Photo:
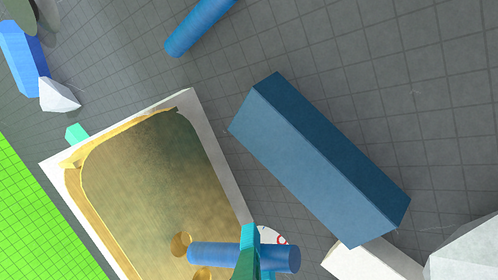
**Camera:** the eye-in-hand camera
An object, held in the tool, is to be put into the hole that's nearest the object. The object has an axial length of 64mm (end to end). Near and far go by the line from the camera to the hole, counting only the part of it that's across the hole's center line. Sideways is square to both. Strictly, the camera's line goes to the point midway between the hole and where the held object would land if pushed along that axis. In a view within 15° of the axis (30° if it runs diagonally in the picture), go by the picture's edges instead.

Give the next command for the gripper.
Swing the object's tail end 8.6° down in the image and 6.7° closer to the camera, pivoting on its leading end. Shift the object 2.5 mm up in the image and 3.1 mm closer to the camera. Then push it straight in.
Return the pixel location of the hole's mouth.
(181, 244)
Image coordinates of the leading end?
(194, 252)
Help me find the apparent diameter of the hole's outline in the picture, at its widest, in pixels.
27
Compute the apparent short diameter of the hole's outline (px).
21
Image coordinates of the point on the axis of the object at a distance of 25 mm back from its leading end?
(229, 254)
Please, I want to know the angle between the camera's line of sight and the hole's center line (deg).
36.5
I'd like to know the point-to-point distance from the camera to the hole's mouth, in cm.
20.3 cm
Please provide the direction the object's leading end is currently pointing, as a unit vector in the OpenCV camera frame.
[-0.84, 0.10, 0.53]
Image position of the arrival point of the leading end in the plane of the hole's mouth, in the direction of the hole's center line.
(184, 249)
